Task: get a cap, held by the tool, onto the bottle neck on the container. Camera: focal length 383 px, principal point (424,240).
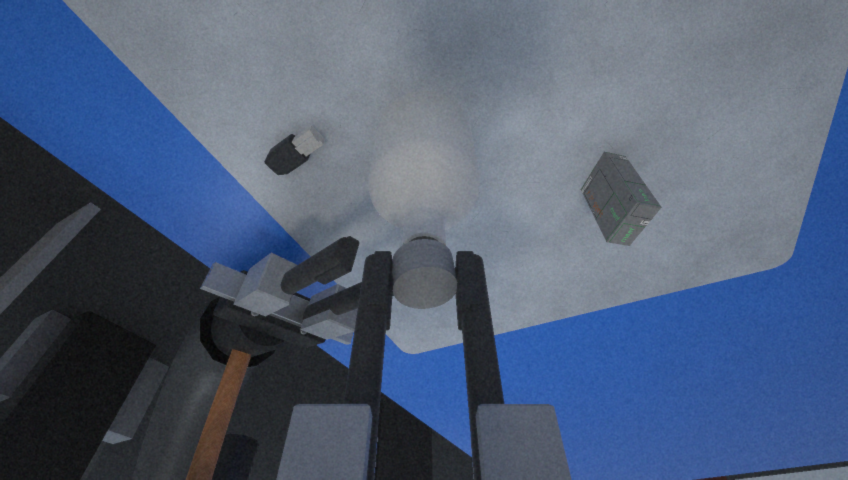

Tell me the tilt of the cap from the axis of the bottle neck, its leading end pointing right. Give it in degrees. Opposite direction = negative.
-5
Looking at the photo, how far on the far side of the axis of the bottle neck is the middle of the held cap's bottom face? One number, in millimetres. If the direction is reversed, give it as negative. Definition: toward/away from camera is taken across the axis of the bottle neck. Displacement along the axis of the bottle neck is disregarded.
-5.2
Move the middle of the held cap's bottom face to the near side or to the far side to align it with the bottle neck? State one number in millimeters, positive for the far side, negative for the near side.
5.2
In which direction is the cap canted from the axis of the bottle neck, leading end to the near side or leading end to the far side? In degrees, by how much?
Far side, 1 degree
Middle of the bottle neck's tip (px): (424,249)
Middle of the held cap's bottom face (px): (422,260)
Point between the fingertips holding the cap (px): (424,265)
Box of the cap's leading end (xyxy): [392, 238, 452, 280]
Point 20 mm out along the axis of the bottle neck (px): (424,284)
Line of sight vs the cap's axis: 47 degrees
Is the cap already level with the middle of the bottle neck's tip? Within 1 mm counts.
No
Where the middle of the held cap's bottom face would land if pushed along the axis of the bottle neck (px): (422,240)
